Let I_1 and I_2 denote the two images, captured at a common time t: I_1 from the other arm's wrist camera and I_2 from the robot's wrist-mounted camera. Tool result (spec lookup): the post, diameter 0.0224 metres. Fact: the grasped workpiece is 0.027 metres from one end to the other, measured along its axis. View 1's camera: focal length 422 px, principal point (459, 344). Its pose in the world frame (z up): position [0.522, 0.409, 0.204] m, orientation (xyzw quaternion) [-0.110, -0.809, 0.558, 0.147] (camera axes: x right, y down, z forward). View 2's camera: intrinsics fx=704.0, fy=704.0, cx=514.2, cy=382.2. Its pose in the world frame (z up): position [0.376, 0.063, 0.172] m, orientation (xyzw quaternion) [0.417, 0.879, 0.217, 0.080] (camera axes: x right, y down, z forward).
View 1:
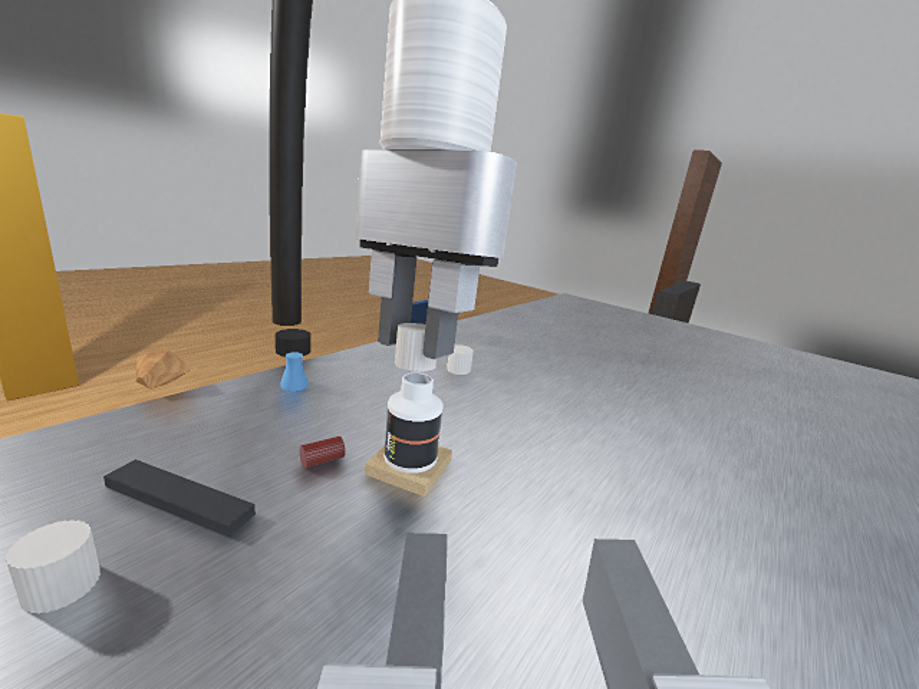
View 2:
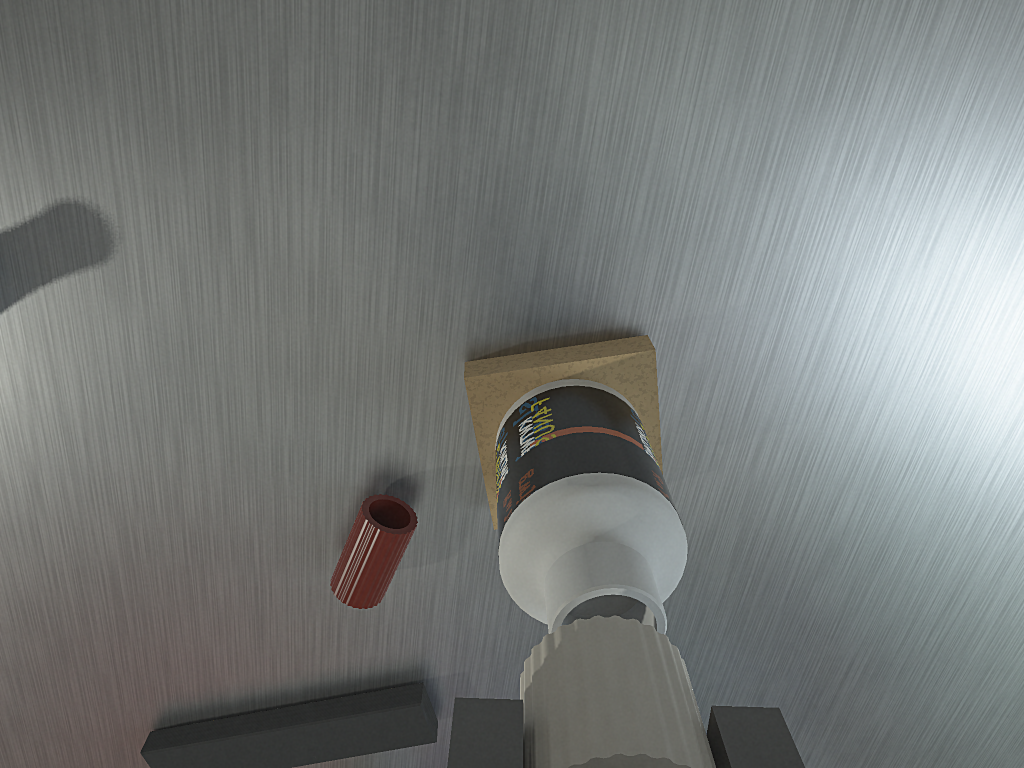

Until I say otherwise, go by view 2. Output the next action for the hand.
Swing the grasped workpiece's back end 6 degrees away from the camera, pivoting on its leading end. Move the grasped workpiece 2.7 mm right and 0.9 mm toward the camera. Then guide it straight on.
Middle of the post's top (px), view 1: (417, 378)
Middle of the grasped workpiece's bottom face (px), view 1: (415, 365)
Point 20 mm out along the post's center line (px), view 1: (420, 352)
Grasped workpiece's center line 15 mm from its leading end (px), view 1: (417, 344)
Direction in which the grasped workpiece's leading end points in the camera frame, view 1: [-0.12, 0.97, 0.23]
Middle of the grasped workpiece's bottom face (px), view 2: (603, 683)
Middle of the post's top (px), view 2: (608, 631)
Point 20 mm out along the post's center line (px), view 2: (627, 725)
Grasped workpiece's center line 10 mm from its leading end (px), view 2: (610, 729)
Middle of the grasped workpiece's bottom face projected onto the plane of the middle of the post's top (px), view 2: (594, 637)
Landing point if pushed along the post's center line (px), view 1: (414, 378)
